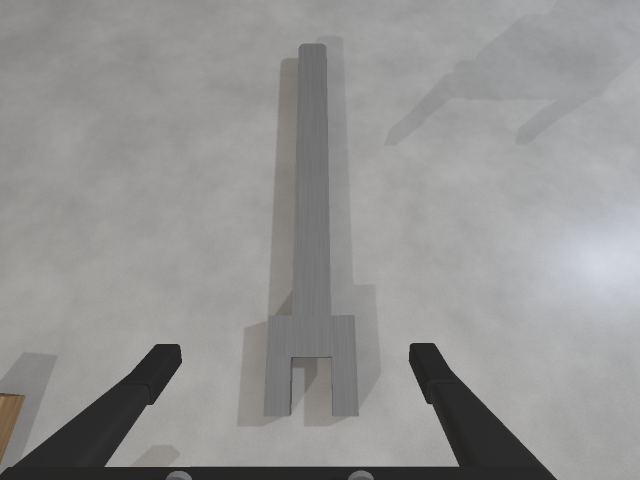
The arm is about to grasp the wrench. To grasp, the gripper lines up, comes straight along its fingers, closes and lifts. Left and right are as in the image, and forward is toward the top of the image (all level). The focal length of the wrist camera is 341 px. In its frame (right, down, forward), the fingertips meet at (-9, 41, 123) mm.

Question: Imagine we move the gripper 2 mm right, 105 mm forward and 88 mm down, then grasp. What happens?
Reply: It's held firmly, and lifts cleanly.
